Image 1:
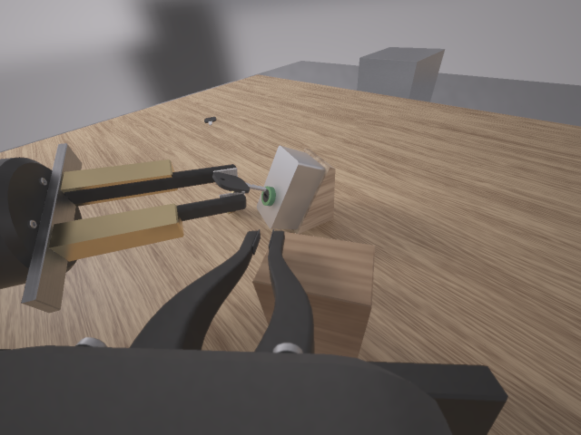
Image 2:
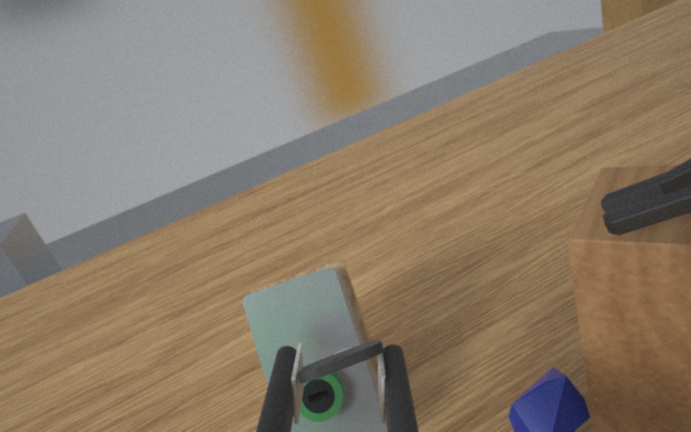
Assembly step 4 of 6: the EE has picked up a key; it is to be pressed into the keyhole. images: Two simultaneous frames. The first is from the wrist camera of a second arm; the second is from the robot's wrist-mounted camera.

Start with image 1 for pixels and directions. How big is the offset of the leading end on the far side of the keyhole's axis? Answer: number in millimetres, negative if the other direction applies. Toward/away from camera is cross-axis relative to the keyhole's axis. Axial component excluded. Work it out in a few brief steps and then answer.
Image 1: leading end at (265, 189), keyhole at (265, 195)
Image 2: leading end at (342, 352), keyhole at (318, 396)
Let g be the gap along the axis, d the offset away from image 1's camera, and s the offset downward in image 1
s ≈ -6.0 mm
In image 1 it looks 0.9 mm out along the axis: 0.88 g + 0.48 d + 0.01 s = 0.9
In image 2 it looks -17.4 mm out along the axis: 0.26 g + 0.89 d + 0.36 s = -17.4
Solving: g = 12.4 mm, d = -20.7 mm
Answer: -20.7
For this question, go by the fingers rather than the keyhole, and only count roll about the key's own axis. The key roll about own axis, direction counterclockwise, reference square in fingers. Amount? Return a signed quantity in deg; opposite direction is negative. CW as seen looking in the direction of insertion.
19
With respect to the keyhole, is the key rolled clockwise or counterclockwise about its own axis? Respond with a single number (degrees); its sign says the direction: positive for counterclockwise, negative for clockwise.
1
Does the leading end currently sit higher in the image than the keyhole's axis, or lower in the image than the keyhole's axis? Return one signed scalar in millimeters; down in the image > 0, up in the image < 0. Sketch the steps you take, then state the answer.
Leading end at (265, 189), keyhole at (265, 195)
Gap along the axis ≈ 12.4 mm
Pushed straight in, it lands at (277, 190)
Its miss has a component of 6.4 px up in the image
Scale that way ≈ 1.06 px/mm
Offset = 6.4 / 1.06 = 6.0 mm
Answer: -6.0
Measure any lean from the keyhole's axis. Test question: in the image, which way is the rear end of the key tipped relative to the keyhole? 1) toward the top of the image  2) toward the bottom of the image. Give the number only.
1
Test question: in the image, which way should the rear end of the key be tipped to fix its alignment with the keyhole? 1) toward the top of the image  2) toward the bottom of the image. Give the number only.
2
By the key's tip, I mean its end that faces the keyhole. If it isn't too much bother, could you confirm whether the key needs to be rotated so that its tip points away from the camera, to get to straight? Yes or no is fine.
No
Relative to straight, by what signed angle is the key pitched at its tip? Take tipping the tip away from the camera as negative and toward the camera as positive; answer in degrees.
-6°
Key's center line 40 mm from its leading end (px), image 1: (223, 181)
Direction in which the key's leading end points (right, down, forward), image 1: [0.75, 0.08, 0.65]
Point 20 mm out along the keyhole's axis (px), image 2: (312, 410)
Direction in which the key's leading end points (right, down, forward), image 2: [0.01, 0.21, 0.98]
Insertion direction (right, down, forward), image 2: [0.05, 0.12, 0.99]
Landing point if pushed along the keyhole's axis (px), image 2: (344, 346)
